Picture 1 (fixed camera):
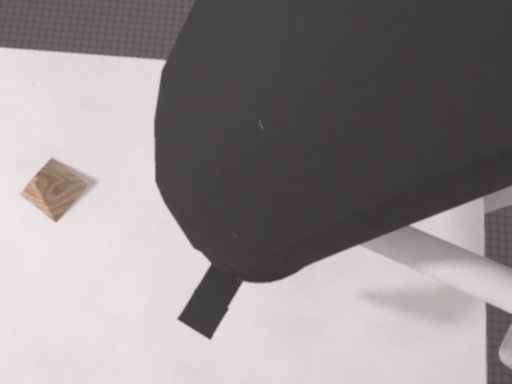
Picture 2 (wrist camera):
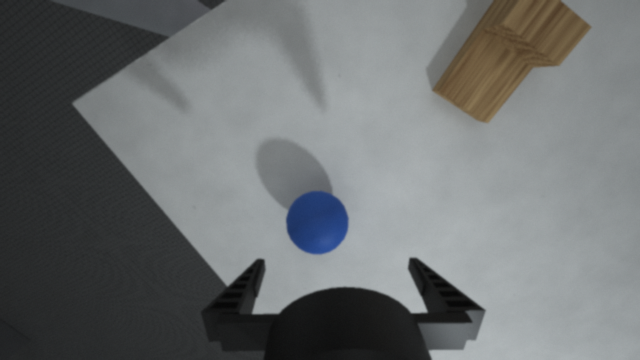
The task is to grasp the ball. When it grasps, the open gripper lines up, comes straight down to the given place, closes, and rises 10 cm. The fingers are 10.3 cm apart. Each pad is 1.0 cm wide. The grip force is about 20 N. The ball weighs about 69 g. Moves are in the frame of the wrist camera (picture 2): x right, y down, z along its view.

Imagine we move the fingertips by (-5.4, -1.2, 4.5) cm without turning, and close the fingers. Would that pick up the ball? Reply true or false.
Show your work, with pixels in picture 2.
Open fingertips: (217, 233) and (330, 232)
Their height above the table: 4.7 cm
Way in: a finger hits the ball at (331, 236).
Answer: false

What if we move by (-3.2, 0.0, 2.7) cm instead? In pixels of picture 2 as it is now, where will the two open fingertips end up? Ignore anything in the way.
(234, 252) and (357, 251)

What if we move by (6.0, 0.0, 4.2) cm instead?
(342, 247) and (458, 246)

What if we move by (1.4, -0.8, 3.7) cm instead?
(290, 240) and (408, 239)

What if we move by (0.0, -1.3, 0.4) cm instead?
(266, 244) and (406, 242)

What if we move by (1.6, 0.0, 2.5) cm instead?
(291, 253) and (416, 252)

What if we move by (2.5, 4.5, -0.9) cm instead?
(299, 333) and (450, 332)
